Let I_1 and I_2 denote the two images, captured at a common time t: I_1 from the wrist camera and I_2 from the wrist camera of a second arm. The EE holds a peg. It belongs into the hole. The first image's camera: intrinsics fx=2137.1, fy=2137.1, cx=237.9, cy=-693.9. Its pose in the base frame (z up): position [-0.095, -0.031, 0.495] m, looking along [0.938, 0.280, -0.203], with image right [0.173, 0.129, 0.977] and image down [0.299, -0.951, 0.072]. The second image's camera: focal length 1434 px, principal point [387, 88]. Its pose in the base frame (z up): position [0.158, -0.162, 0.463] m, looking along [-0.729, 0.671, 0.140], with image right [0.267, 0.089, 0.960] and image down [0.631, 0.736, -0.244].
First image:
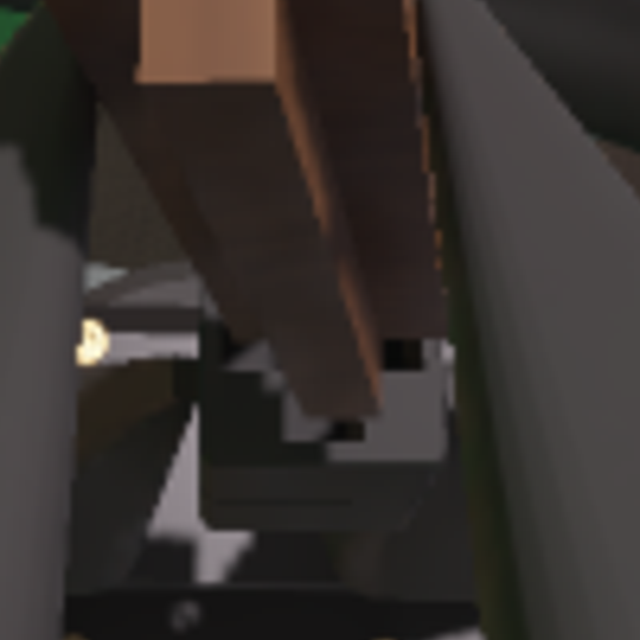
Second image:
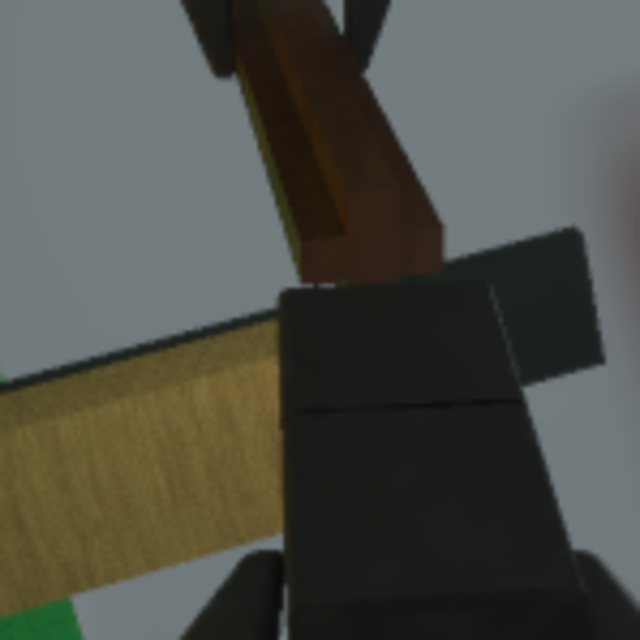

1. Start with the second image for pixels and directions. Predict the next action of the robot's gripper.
Tilt the peg's tail end 7° right, pivoting on its tip. Shift the peg 0.6 mm left and 1.5 mm farther from the camera. Then slide it straight in.

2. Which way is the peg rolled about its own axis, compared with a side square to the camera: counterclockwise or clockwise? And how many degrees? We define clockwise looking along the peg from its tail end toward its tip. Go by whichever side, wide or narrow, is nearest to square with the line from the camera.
20° counterclockwise
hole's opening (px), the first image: [321, 329]
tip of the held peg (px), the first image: [341, 299]
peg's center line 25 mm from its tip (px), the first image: [312, 212]
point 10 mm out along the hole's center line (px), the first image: [328, 301]
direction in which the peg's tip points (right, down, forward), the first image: [0.11, 0.58, 0.81]
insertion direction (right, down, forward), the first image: [-0.01, 0.59, 0.81]
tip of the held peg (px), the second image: [372, 256]
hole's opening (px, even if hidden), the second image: [384, 373]
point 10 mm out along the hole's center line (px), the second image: [375, 314]
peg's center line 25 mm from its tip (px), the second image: [330, 152]
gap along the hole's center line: 18.5 mm
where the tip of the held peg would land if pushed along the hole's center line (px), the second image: [389, 358]
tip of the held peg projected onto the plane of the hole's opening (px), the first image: [328, 351]

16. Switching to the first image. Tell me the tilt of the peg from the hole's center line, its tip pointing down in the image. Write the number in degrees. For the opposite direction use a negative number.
0

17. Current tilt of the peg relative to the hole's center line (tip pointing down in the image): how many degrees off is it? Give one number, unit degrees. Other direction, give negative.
0
